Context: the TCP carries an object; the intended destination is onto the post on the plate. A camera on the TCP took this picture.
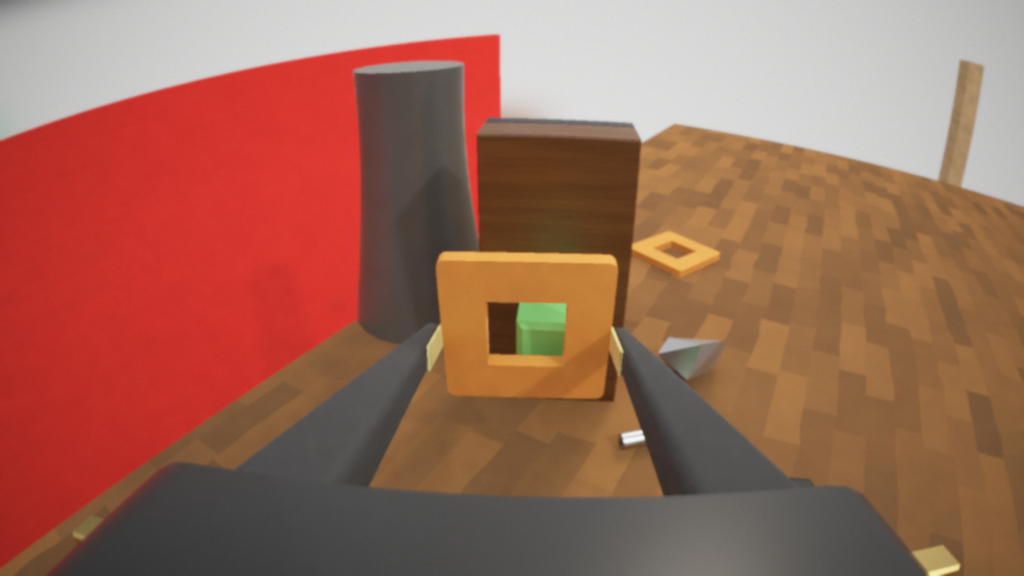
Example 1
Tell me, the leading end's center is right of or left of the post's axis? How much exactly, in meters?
Left, 0.009 m

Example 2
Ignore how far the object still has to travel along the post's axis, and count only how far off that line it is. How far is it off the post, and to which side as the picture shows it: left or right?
9 mm to the left

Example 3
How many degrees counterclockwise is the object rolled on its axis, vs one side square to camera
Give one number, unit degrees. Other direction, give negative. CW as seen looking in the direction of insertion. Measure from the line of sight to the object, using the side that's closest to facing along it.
2
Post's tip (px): [550, 354]
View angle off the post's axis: 35°

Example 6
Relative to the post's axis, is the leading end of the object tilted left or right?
Left

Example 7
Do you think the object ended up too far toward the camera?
Yes

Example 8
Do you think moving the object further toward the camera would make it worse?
Yes
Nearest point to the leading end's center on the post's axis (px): [549, 364]
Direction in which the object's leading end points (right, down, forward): [0.05, -0.54, 0.84]

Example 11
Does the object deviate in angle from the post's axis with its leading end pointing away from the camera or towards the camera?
Towards

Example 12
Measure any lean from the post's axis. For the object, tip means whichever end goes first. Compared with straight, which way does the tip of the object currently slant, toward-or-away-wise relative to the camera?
Toward the camera
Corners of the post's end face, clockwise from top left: [522, 329], [580, 331], [576, 378], [521, 375]
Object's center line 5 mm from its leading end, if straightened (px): [525, 333]
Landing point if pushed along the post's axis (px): [527, 316]
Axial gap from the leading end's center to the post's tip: 0.006 m
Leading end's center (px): [526, 325]

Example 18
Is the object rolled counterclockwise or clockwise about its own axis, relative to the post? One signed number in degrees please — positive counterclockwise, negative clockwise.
0
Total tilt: 5°
